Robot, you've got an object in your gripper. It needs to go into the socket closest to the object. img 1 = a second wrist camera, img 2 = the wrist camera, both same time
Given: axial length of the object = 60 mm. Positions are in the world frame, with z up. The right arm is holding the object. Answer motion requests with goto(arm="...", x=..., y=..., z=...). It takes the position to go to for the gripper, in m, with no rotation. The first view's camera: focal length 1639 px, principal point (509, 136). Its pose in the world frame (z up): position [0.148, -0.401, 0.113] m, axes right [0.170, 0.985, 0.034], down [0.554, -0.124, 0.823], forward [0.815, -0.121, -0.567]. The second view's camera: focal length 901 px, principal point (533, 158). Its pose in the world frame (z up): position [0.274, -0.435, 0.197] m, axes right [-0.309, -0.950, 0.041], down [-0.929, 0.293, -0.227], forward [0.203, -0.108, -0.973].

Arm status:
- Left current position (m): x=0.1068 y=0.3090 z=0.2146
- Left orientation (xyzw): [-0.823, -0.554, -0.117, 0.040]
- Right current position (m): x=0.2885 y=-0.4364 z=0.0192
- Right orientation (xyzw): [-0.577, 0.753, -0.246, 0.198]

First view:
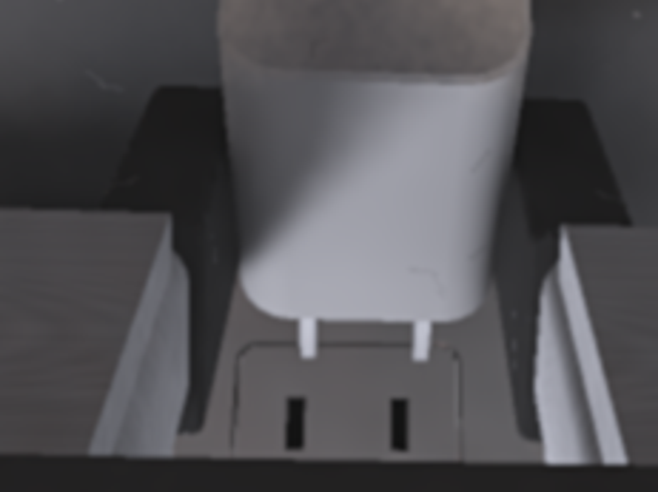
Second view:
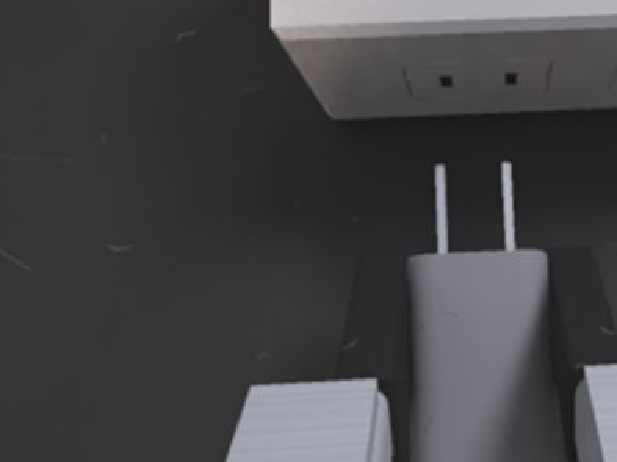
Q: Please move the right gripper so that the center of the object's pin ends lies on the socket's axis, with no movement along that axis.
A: goto(arm="right", x=0.2880, y=-0.4382, z=0.0227)
